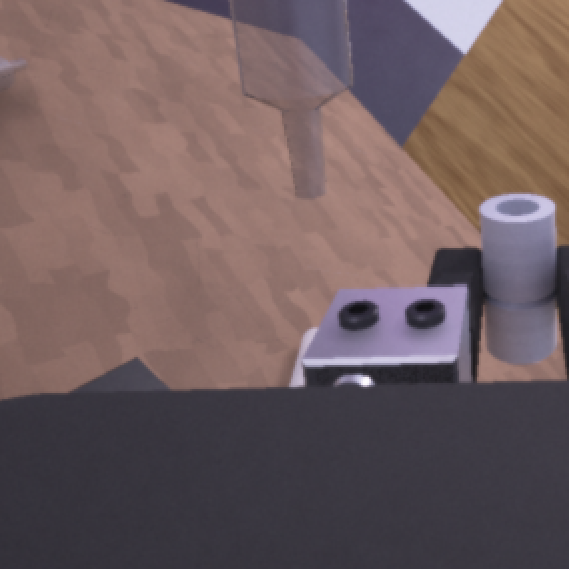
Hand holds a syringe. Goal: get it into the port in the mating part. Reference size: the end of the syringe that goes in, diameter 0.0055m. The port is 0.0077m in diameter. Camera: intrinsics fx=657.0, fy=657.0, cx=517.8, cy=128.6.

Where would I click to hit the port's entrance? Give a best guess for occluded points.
(517, 207)

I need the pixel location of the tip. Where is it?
(311, 194)

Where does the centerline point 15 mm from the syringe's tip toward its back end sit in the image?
(300, 97)

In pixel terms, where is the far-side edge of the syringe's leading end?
(313, 189)

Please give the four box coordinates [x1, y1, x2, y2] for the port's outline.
[495, 199, 539, 216]

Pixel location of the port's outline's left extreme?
(495, 209)

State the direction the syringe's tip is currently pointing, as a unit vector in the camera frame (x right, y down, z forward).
[0.03, 0.97, 0.26]

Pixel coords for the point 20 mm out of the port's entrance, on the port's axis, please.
(514, 93)

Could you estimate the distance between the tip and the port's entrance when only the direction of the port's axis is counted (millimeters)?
7.6

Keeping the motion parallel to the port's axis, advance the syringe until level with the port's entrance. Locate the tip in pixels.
(316, 240)

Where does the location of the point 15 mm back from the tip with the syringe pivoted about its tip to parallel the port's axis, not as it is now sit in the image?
(300, 97)

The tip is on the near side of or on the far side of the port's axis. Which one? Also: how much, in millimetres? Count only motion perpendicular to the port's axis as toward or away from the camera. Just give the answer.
6.2 mm to the near side

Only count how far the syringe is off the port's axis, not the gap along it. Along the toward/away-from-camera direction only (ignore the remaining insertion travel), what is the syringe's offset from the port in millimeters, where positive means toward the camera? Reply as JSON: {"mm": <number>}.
{"mm": 6.2}

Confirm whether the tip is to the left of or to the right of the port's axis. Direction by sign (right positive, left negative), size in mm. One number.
-32.6

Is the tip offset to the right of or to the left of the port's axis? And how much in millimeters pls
32.6 mm left

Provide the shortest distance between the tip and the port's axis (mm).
33.1

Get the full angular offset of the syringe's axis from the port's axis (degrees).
0
